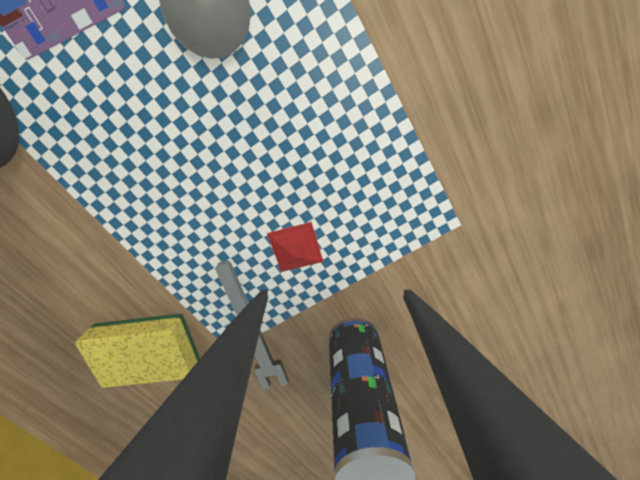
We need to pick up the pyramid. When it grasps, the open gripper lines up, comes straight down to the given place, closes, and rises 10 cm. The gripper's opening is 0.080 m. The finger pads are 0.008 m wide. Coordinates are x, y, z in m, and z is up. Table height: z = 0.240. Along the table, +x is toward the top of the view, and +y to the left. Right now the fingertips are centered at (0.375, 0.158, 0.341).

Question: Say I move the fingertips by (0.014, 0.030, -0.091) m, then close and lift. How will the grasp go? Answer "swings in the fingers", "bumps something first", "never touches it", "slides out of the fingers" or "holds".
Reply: never touches it

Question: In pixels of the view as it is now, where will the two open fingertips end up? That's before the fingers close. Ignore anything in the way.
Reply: (248, 218) and (342, 218)

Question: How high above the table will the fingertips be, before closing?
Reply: 0.010 m

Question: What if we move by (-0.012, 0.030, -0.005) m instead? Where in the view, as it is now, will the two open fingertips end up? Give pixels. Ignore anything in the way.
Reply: (222, 306) and (351, 305)

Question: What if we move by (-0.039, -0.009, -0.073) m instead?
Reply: (294, 283) and (387, 283)
